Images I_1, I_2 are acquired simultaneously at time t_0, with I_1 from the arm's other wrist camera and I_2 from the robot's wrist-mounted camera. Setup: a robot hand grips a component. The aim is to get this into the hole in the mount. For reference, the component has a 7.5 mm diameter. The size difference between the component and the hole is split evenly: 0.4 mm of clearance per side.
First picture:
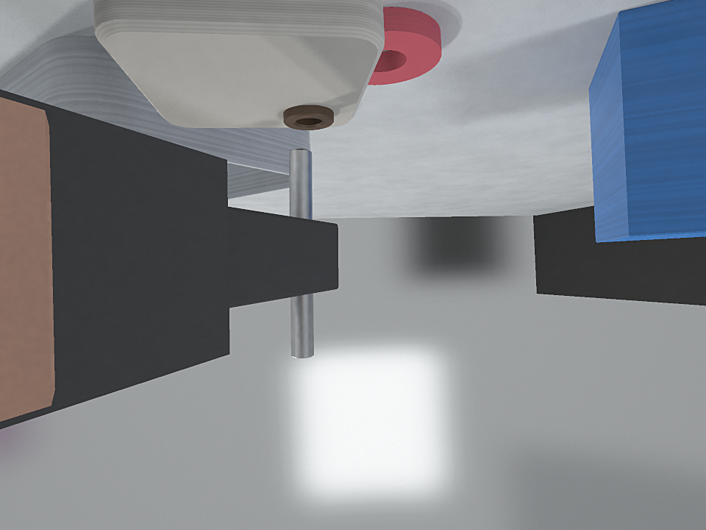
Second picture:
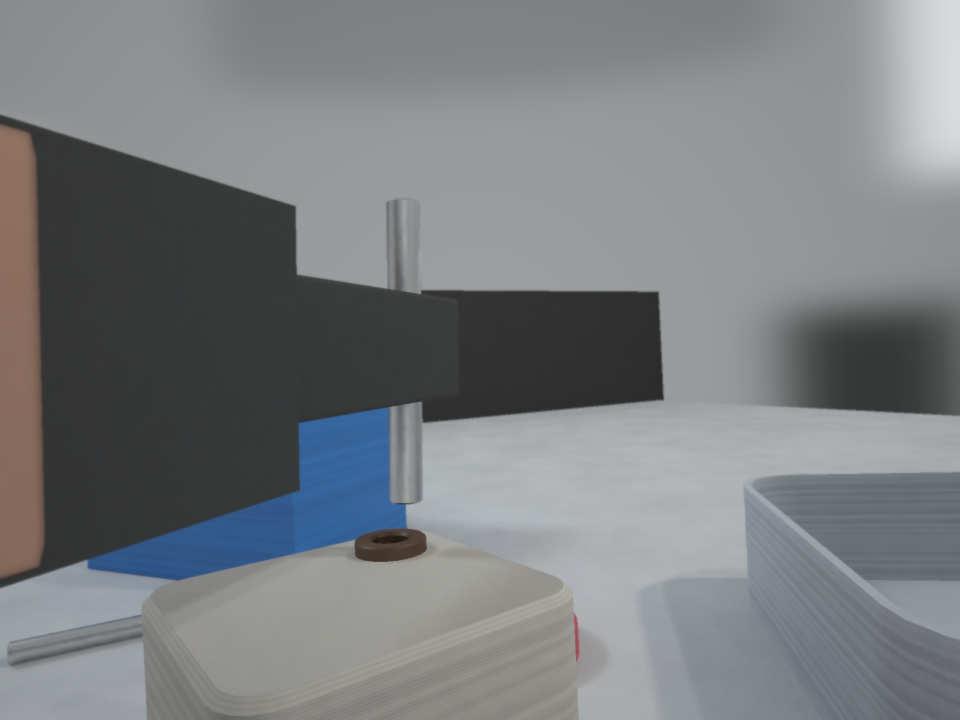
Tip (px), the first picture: [300, 151]
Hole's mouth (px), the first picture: [309, 123]
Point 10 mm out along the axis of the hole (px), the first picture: [310, 154]
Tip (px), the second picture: [406, 500]
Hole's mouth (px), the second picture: [390, 537]
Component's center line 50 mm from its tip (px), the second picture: [403, 276]
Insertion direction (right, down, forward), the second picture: [0.05, 1.00, 0.00]
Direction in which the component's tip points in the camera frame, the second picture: [0.01, 1.00, 0.02]
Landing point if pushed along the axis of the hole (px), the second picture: [408, 537]
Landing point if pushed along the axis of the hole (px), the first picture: [299, 125]
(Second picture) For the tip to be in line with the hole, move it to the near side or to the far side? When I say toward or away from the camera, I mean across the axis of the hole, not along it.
Far side
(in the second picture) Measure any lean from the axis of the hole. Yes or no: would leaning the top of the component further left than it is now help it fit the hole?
yes
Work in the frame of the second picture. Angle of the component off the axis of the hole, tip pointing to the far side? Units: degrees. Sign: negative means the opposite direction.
1.2
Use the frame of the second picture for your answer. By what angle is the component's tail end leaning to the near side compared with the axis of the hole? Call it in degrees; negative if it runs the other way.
1.2
